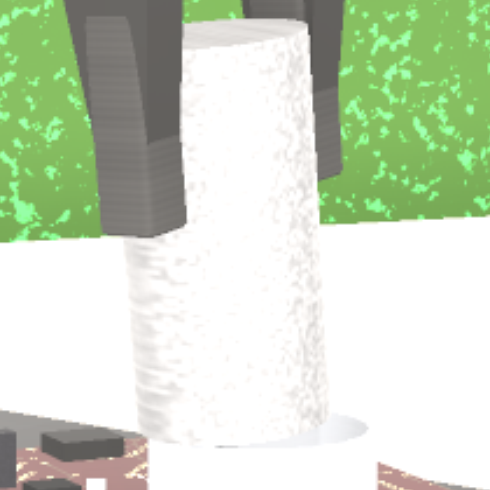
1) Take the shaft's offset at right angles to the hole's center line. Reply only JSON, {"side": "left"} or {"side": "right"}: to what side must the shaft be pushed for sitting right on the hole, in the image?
{"side": "right"}
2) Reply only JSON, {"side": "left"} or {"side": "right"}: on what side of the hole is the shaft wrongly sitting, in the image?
{"side": "left"}
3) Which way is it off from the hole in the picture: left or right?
Left
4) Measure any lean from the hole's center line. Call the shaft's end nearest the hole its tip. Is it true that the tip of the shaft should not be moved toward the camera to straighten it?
No
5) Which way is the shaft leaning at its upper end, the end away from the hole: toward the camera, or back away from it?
Toward the camera
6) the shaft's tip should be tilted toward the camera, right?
yes
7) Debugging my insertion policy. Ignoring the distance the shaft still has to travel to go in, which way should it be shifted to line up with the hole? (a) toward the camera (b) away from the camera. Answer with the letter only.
b
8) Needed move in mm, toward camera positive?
-3 mm
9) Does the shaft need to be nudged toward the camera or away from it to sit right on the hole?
Away from it
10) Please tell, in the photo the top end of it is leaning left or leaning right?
left
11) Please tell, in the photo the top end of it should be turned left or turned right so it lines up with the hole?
right
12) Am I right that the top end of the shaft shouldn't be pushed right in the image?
No
